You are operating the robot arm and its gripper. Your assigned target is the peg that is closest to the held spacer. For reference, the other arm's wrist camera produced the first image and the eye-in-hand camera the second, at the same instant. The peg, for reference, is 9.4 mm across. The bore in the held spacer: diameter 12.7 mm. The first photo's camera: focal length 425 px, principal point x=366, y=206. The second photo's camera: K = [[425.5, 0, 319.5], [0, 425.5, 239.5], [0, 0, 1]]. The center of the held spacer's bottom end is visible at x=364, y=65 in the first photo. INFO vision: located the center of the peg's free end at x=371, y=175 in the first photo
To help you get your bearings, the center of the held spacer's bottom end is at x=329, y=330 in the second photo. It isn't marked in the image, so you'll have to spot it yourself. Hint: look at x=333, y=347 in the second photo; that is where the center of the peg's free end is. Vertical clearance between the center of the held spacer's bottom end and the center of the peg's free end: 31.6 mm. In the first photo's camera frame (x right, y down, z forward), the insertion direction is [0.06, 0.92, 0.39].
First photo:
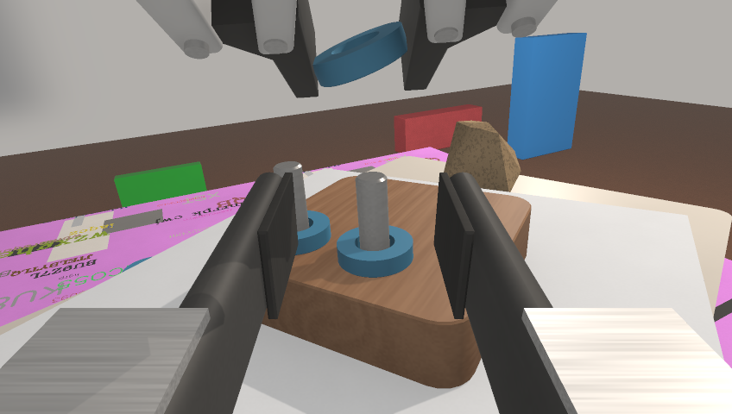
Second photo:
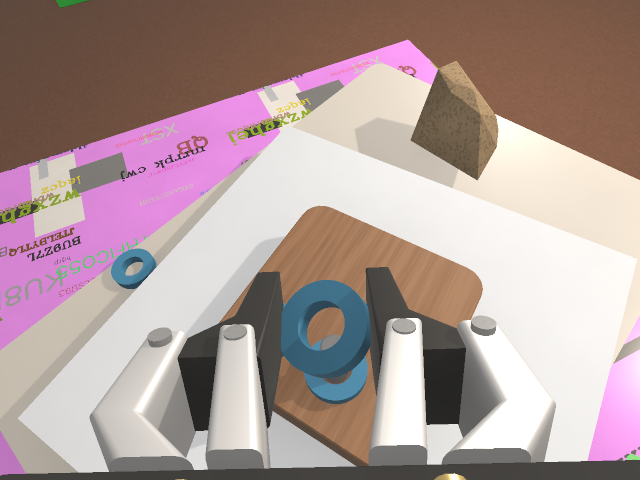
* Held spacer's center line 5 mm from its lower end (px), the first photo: x=356, y=46
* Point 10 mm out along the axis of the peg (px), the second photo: x=332, y=335
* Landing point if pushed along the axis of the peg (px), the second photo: x=333, y=367
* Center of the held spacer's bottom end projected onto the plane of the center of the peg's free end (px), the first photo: x=370, y=184

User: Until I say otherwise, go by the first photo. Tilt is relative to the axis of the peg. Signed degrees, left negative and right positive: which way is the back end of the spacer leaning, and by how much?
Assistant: -19°

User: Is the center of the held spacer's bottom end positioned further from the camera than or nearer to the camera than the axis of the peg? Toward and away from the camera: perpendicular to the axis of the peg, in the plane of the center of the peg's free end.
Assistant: Nearer

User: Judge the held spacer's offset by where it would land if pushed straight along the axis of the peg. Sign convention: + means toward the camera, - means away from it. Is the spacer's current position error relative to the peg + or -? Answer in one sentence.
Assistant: The error is +.

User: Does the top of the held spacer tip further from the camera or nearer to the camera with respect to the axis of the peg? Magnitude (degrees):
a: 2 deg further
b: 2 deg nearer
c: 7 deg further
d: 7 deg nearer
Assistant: d
